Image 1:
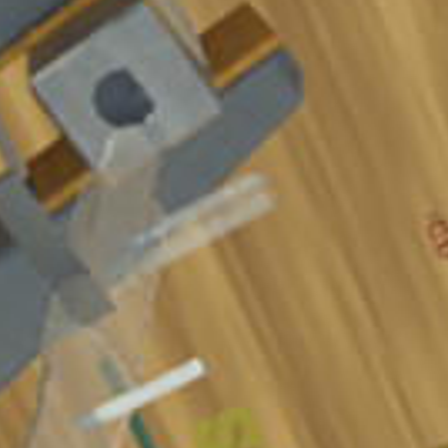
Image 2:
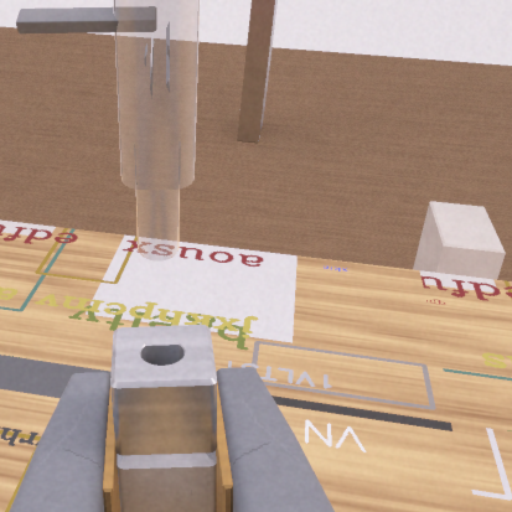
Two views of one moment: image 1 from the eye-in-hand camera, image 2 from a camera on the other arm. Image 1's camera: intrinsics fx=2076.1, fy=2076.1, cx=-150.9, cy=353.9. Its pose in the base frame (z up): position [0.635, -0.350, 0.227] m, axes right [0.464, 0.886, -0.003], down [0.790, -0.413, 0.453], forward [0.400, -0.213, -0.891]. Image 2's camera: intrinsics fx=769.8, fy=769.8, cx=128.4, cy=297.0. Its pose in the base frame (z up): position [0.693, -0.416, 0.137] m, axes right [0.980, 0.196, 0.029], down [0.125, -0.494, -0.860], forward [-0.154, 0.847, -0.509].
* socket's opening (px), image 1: [124, 99]
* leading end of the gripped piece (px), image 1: [135, 149]
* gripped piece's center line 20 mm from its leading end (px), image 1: [101, 312]
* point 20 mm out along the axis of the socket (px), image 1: [144, 199]
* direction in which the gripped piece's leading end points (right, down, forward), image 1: [0.21, -0.52, 0.83]
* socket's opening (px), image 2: [162, 351]
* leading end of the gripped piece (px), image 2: [158, 248]
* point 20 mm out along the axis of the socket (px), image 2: [154, 149]
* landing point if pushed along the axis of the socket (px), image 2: [162, 351]
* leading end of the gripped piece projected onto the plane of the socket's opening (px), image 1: [125, 98]
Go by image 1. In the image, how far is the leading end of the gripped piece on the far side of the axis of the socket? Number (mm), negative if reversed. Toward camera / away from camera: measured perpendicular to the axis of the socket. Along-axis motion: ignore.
0.0
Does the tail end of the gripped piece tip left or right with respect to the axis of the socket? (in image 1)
left
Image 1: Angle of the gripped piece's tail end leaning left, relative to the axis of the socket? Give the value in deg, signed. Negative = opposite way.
10
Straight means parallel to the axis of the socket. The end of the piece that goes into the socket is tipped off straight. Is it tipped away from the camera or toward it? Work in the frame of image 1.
toward
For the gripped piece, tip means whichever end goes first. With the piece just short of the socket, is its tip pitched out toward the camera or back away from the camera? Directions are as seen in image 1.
Out toward the camera
